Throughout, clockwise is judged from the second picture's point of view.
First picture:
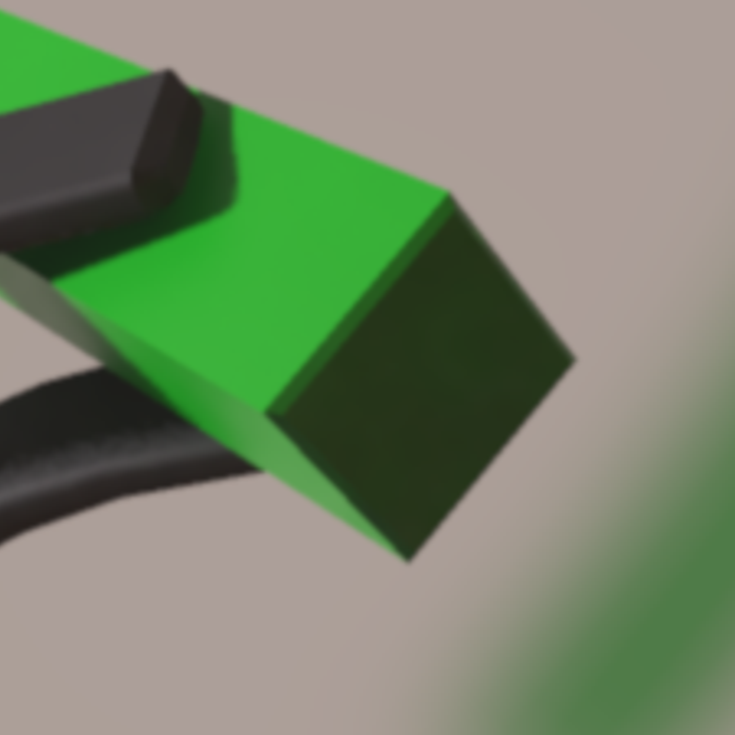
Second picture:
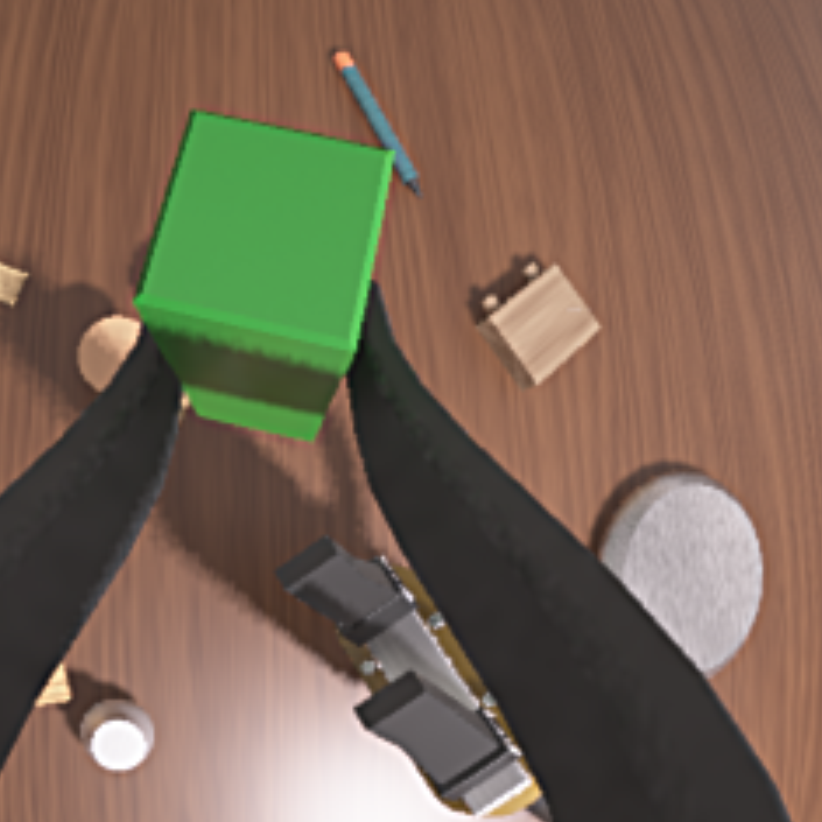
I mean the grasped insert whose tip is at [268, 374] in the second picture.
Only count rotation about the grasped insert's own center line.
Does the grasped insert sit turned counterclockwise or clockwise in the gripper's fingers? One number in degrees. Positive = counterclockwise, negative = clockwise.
-13
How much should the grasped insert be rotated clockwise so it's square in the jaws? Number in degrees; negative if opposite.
-13
